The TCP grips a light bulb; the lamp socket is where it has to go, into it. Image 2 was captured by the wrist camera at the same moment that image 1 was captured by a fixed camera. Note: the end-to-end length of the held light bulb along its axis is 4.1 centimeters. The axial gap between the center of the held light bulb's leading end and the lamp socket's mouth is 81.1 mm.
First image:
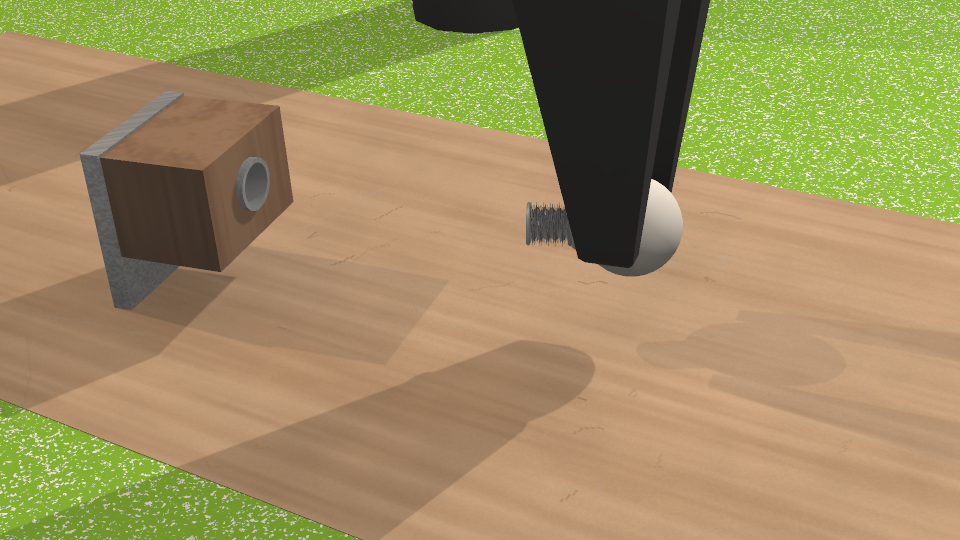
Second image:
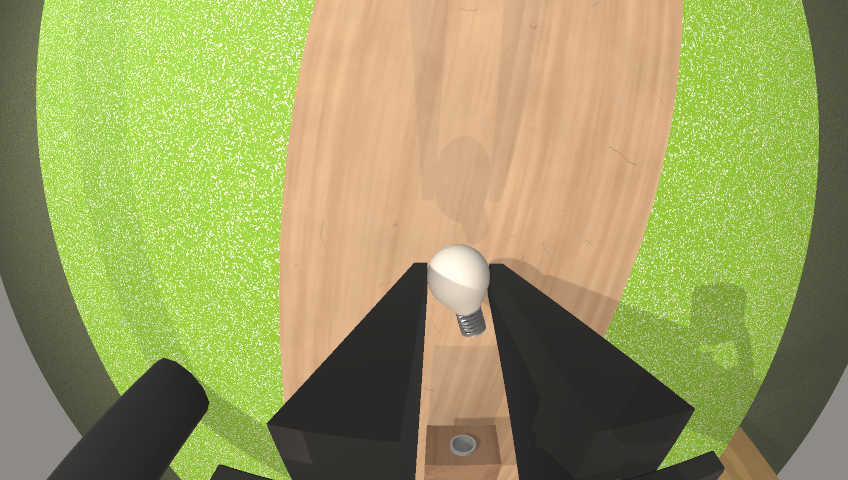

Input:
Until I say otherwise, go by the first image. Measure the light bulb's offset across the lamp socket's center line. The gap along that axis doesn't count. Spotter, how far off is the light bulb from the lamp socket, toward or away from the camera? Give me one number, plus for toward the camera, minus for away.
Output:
-1.2 mm
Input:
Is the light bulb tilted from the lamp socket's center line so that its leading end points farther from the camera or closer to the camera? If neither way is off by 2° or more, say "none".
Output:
Closer
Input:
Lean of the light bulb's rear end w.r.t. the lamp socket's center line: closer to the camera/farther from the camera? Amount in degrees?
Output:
Farther, 16°
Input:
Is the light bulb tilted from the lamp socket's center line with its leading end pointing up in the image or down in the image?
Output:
Down
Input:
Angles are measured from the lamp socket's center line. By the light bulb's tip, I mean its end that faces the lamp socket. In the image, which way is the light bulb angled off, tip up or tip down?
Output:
Tip down
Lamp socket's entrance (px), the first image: (256, 184)
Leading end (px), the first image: (526, 223)
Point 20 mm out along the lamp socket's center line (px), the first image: (319, 192)
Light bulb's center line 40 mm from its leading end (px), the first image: (679, 226)
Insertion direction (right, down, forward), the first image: [-0.93, -0.13, 0.34]
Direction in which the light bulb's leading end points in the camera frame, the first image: [-1.00, -0.02, 0.07]
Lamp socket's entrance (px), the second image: (463, 444)
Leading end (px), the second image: (473, 330)
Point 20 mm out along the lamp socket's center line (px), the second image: (465, 422)
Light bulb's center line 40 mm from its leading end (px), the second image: (450, 248)
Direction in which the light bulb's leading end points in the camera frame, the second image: [0.29, 0.93, 0.23]
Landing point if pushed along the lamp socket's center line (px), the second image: (462, 442)
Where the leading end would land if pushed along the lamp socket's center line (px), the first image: (257, 188)
